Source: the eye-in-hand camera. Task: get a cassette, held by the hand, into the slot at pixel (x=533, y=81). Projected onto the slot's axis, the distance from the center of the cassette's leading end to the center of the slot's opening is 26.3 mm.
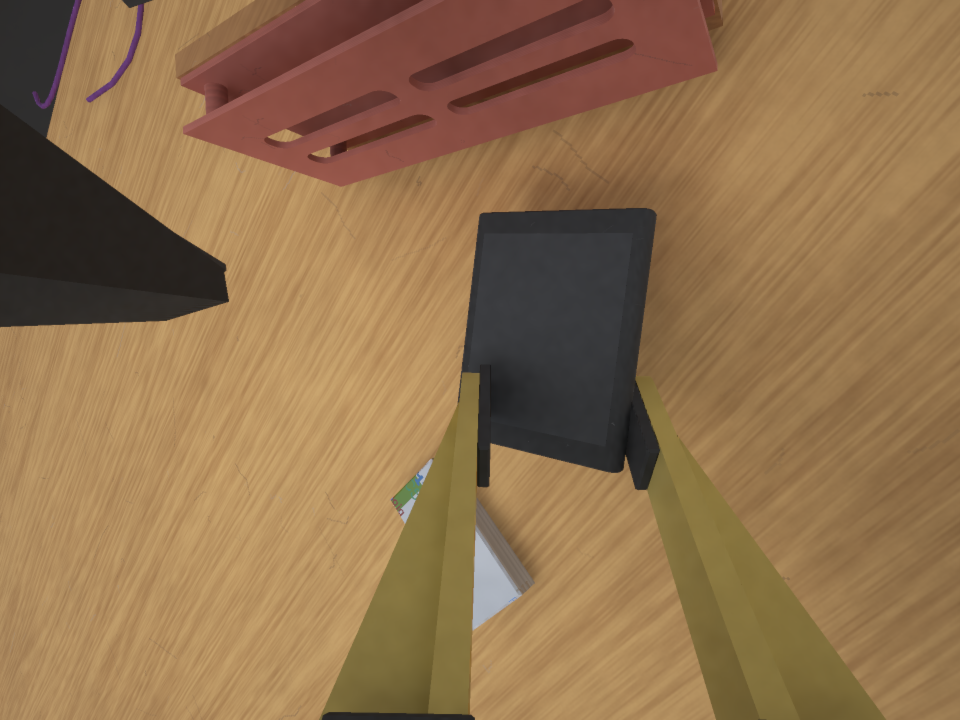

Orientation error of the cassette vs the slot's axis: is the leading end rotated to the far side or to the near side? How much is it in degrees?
near side, 1°
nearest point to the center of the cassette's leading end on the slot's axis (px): x=538, y=208
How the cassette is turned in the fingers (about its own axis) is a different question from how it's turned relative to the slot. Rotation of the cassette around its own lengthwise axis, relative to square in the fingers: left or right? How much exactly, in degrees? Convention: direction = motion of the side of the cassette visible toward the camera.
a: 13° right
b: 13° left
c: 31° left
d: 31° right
c
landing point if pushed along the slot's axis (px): x=555, y=93
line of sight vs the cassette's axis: 76°
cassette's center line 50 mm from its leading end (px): x=533, y=439
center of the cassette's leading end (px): x=561, y=213
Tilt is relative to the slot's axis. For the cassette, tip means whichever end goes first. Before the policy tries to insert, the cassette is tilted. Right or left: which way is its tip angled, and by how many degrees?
Right, 10 degrees
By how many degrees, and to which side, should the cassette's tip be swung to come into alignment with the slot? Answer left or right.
10 degrees, left
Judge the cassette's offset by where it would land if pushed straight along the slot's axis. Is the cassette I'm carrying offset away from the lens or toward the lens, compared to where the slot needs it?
It's offset away from the lens.
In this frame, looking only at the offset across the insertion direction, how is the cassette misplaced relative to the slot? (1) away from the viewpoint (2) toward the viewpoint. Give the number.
1
